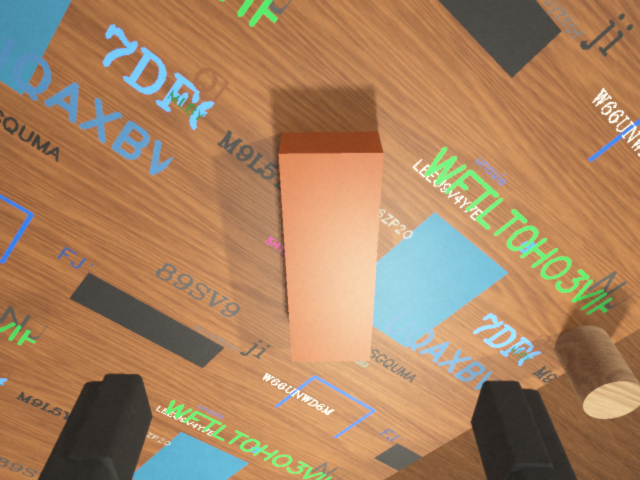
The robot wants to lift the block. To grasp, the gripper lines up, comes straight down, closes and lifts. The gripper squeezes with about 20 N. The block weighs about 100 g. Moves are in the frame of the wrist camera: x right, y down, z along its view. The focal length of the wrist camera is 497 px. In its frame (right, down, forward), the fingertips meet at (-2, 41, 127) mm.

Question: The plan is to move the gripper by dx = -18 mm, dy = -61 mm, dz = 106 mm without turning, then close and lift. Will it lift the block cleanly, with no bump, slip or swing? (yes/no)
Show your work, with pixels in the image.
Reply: Open fingertips: (187, 193) and (366, 197)
Their height above the table: 2 mm
Way in: a finger hits the block at (377, 236).
Answer: no

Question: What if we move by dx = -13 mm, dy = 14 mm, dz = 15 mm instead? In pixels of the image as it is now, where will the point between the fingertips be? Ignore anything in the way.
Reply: (269, 431)

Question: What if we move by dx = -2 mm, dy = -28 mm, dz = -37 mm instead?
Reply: (299, 310)
